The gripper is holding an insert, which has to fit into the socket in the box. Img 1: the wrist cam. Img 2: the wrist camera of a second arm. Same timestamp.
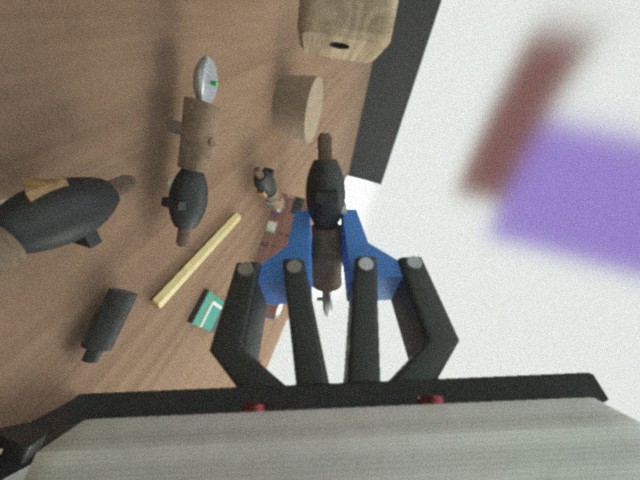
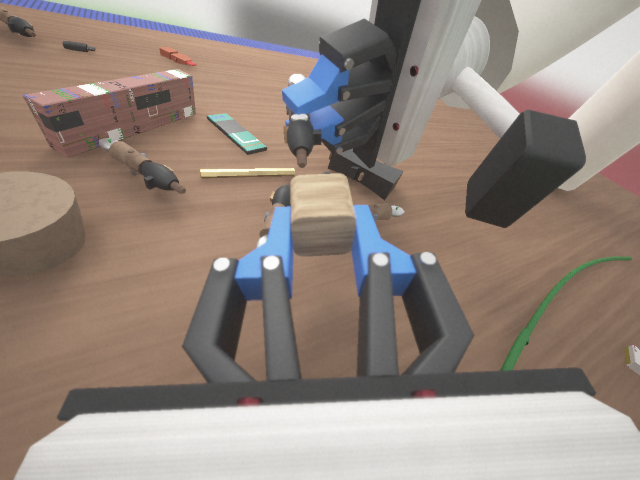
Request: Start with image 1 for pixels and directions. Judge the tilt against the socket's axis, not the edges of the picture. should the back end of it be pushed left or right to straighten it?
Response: left

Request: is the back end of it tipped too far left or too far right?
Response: right

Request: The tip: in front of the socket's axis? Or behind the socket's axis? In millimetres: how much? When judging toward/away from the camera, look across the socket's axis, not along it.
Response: 9.8 mm behind

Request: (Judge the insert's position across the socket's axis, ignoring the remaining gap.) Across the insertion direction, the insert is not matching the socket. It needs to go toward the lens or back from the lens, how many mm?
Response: Toward the lens, 9.8 mm.

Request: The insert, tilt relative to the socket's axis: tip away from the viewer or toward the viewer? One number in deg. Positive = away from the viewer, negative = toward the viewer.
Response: 0

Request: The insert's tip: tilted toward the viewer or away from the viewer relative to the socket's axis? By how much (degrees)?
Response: 0 deg
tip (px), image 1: (324, 133)
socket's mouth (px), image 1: (339, 45)
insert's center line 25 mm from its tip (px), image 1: (325, 204)
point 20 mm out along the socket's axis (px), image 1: (328, 126)
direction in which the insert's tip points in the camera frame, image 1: [-0.02, -0.92, -0.40]
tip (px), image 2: (302, 165)
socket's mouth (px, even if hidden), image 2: (326, 195)
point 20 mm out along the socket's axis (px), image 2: (322, 166)
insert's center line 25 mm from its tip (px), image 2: (300, 130)
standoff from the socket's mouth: 22.2 mm
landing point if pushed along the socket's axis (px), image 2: (303, 197)
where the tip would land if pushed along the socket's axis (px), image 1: (334, 54)

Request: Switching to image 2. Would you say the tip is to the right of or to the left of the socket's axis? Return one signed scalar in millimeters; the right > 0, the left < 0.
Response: -9.8
